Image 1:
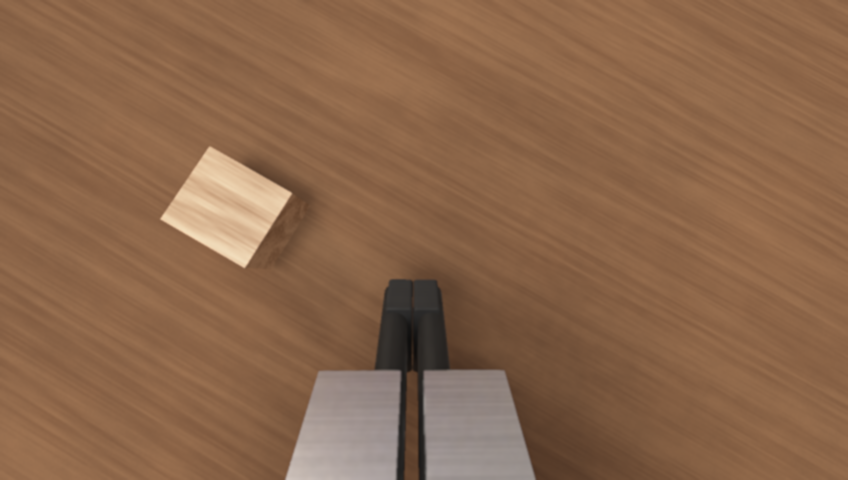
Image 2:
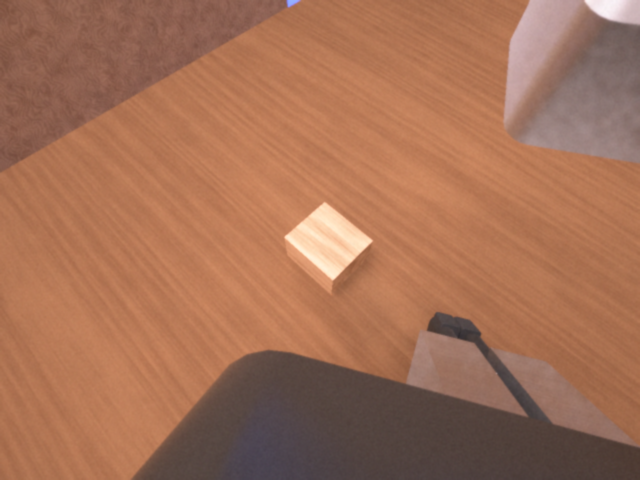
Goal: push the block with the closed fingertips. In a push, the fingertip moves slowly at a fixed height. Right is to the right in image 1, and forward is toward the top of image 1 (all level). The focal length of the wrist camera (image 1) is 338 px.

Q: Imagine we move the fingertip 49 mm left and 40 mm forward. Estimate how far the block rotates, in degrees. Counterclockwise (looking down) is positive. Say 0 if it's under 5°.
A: 29

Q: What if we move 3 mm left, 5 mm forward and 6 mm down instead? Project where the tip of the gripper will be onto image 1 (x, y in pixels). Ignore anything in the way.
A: (406, 295)

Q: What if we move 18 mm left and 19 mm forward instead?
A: (362, 256)

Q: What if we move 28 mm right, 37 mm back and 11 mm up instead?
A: (505, 439)

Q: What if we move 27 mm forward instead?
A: (413, 232)
